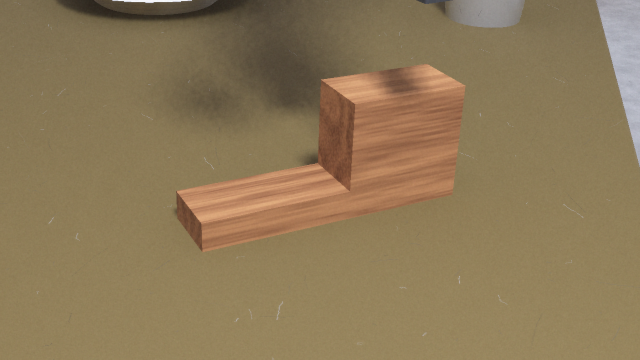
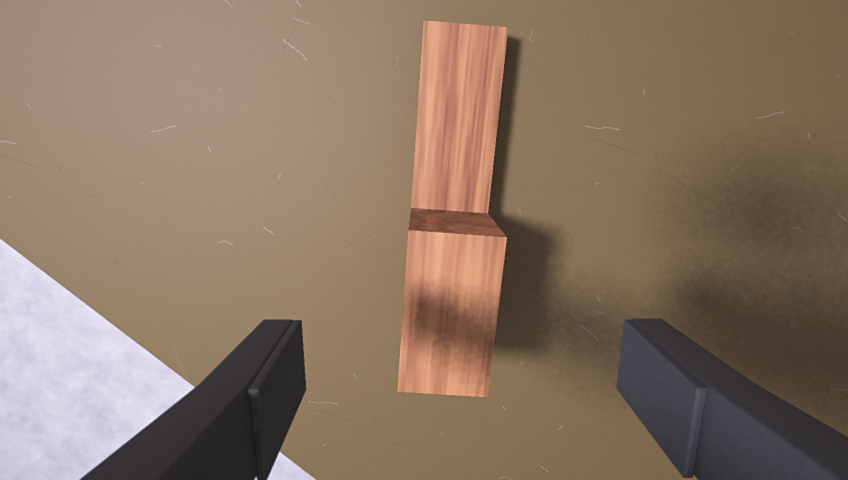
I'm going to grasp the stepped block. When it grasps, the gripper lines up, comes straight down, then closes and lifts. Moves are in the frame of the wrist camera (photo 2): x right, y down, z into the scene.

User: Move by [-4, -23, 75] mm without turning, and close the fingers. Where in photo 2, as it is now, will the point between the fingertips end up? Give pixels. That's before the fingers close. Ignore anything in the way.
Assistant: [436, 246]

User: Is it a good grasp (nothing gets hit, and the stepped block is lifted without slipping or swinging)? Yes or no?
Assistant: Yes

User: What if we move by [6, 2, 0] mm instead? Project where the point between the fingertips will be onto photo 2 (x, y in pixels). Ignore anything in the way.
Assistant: [488, 365]

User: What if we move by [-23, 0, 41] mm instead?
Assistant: [377, 322]

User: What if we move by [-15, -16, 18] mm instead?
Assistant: [400, 278]

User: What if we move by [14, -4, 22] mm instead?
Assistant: [505, 320]

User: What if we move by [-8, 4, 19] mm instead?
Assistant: [426, 351]

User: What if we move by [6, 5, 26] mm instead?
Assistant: [476, 348]
